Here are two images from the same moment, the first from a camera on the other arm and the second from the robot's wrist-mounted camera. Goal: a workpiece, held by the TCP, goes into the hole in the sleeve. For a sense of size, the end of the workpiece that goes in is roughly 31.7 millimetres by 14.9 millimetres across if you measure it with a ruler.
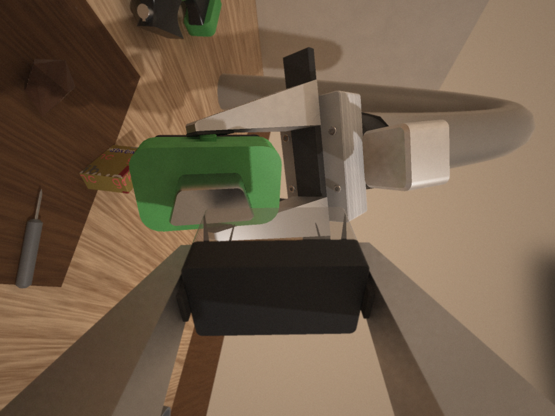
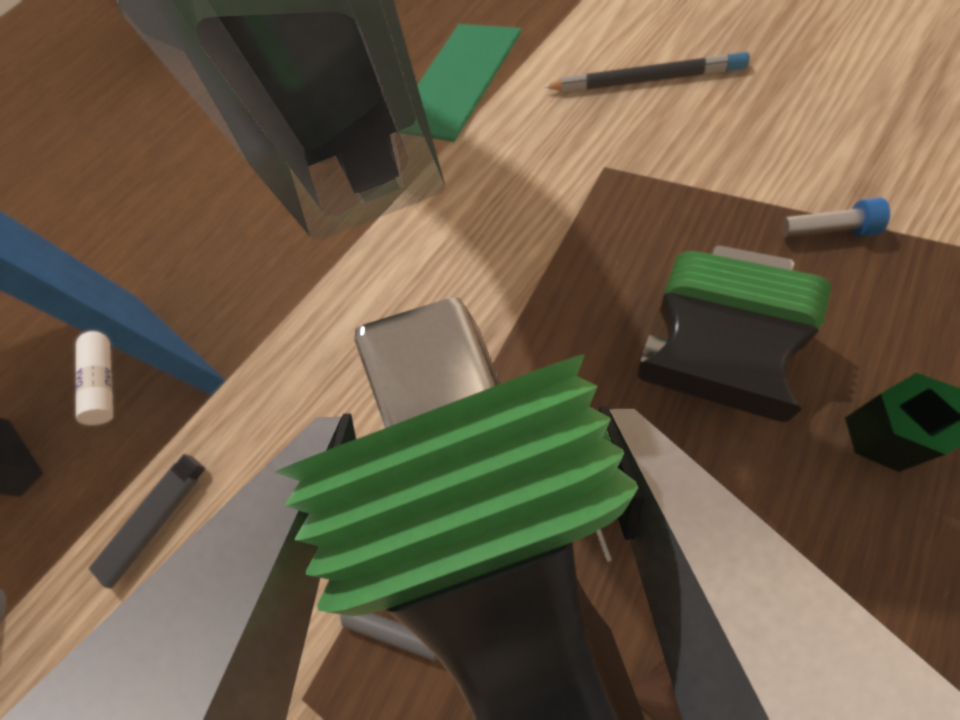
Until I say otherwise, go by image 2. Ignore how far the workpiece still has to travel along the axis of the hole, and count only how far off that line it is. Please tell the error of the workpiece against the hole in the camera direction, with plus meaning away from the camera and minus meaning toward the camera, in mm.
+23 mm

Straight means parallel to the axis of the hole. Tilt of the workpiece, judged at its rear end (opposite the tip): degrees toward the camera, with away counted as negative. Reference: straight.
-12°

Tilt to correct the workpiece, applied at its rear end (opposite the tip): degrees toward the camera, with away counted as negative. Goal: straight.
12°

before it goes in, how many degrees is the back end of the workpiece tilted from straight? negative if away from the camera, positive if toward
-12°

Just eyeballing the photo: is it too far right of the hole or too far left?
It's too far right.
